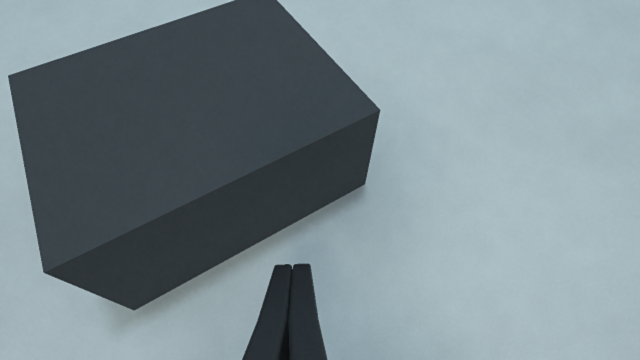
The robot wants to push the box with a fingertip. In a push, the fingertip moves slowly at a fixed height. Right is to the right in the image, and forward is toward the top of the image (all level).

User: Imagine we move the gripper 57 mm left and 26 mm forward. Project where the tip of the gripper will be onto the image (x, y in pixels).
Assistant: (144, 219)

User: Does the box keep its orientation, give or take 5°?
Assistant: No

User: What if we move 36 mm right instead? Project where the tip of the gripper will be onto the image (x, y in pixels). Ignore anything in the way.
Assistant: (402, 288)
